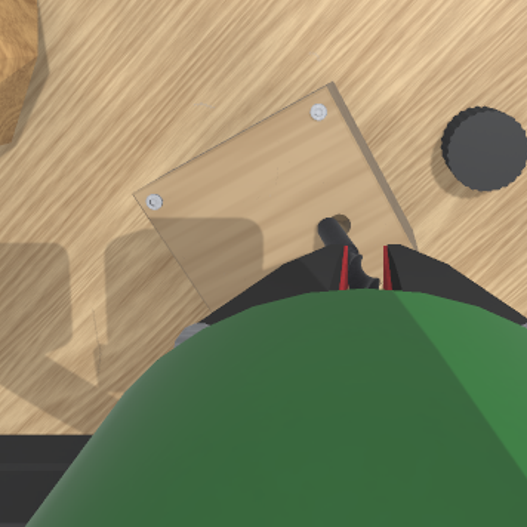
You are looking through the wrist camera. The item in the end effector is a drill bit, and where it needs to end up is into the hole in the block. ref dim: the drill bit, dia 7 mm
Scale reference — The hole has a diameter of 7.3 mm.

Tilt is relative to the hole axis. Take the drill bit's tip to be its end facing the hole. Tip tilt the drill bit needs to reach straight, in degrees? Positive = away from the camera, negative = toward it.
-5°
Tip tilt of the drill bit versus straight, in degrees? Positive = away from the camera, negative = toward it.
+5°
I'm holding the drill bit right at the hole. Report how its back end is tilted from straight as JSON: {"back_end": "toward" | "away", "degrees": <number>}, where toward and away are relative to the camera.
{"back_end": "toward", "degrees": 5}
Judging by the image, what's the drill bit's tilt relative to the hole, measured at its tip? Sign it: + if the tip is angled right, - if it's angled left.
-12°
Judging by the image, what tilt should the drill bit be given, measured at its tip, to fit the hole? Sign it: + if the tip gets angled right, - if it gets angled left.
12°
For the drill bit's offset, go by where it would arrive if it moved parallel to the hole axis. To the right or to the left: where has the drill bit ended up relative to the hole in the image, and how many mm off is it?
To the left, 3 mm
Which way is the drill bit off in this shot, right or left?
It's off to the left.
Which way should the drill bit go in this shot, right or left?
It should go right.
